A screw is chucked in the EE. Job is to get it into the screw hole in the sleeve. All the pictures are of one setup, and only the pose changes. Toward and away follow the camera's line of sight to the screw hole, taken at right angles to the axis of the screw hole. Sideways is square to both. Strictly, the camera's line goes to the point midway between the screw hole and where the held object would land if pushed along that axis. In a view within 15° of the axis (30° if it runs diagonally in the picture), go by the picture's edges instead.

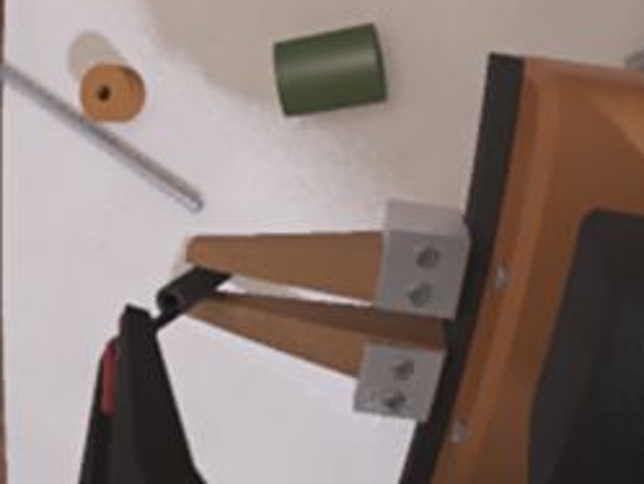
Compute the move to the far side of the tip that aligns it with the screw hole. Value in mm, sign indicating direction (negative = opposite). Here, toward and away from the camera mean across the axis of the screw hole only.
1
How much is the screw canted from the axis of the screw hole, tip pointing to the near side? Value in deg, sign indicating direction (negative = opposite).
-1
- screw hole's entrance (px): (170, 302)
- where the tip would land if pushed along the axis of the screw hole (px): (178, 309)

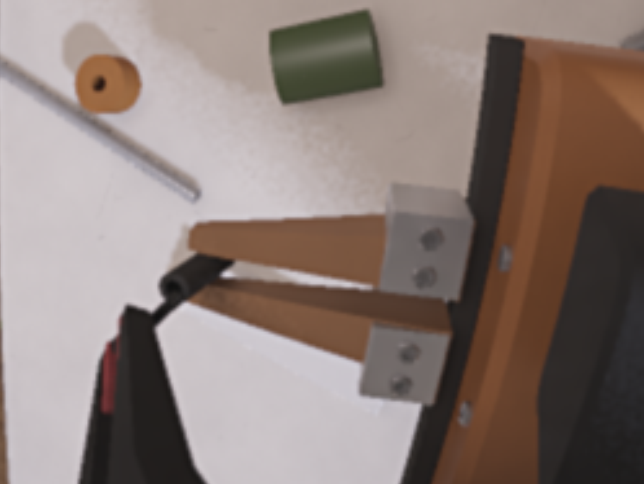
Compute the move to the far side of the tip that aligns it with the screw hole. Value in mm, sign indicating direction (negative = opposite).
1
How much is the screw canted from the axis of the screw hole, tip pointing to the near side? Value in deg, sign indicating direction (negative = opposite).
7
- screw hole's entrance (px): (173, 289)
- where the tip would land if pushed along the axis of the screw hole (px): (181, 294)

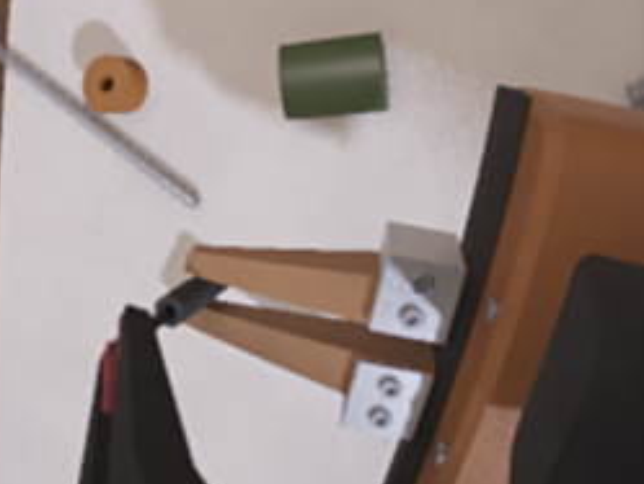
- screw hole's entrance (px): (168, 312)
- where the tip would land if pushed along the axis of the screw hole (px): (168, 312)

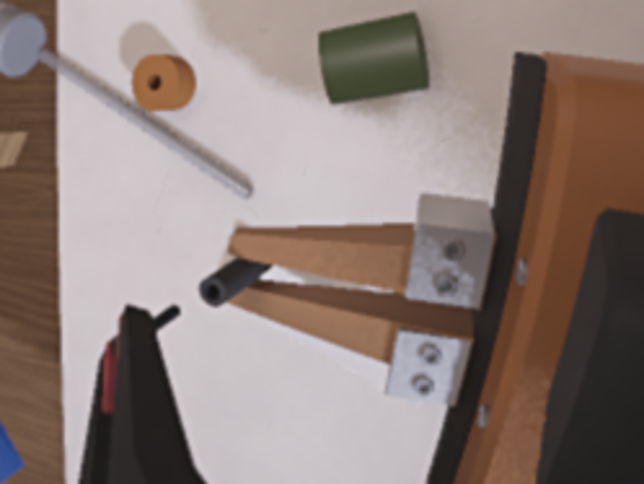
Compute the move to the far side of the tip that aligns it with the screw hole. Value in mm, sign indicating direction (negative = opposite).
1
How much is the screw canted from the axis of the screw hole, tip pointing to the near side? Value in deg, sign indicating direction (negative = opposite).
-5
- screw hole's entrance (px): (212, 292)
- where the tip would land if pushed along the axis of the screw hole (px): (212, 285)

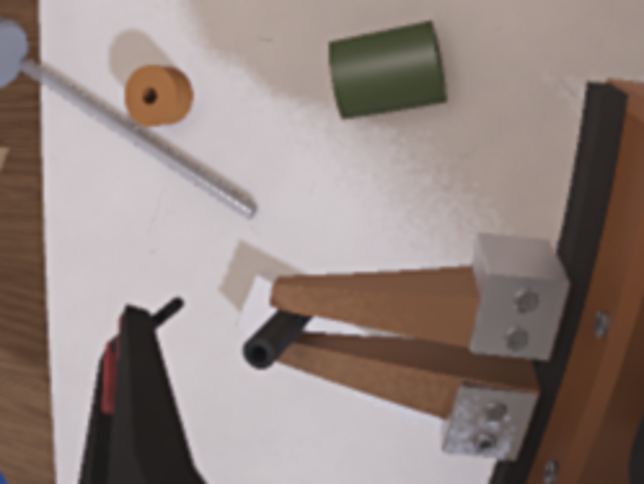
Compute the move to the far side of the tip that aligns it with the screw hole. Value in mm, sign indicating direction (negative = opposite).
-6
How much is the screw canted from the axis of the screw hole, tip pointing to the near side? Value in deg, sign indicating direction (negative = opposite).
3
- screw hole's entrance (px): (258, 354)
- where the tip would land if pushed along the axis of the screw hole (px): (179, 301)
